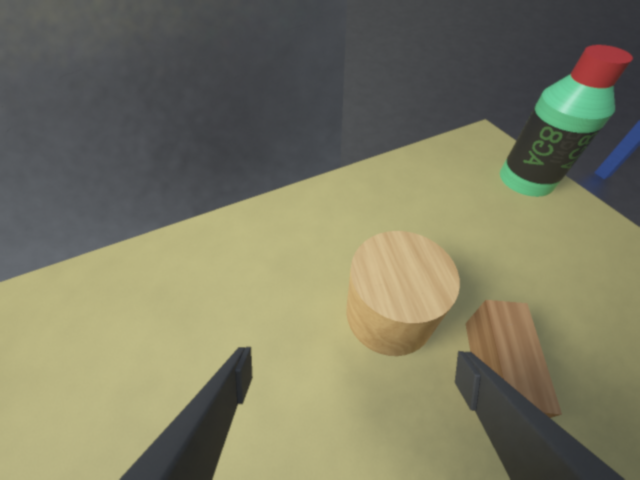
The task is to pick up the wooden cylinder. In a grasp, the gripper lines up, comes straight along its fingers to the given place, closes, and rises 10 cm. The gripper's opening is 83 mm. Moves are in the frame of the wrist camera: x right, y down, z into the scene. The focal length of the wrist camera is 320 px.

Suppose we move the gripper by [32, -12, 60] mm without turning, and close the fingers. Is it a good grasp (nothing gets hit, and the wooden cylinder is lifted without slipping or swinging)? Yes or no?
Yes

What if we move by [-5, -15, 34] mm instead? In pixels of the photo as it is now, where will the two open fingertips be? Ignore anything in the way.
[256, 308] and [418, 310]

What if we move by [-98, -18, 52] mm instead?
[102, 296] and [245, 298]

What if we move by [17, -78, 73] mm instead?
[302, 196] and [433, 197]

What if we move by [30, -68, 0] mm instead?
[325, 196] and [530, 198]
